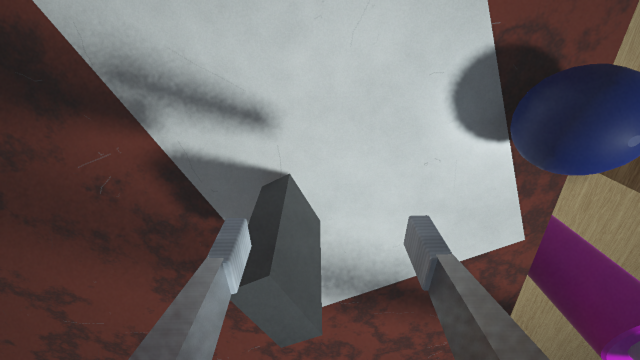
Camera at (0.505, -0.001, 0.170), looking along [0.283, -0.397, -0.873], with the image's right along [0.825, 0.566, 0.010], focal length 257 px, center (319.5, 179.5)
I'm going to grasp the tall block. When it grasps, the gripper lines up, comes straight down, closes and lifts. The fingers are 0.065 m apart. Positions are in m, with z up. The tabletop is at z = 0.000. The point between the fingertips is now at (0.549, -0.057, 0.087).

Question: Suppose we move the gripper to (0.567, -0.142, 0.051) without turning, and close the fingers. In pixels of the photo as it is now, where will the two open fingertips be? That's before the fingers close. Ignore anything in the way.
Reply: (229, 288) and (323, 286)

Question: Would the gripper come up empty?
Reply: Yes.

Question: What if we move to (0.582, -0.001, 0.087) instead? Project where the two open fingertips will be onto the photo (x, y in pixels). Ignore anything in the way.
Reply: (402, 172) and (579, 170)

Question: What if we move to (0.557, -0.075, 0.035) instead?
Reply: (267, 200) and (370, 198)
